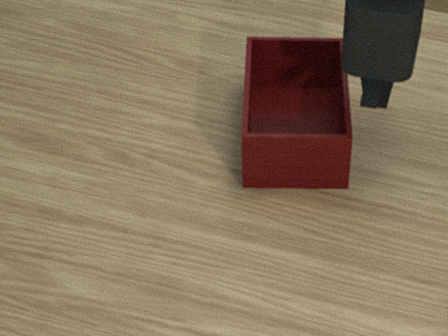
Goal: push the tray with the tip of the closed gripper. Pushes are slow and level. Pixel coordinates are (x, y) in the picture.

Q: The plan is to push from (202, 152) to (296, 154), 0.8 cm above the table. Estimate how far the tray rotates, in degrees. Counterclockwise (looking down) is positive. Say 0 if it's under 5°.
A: 32
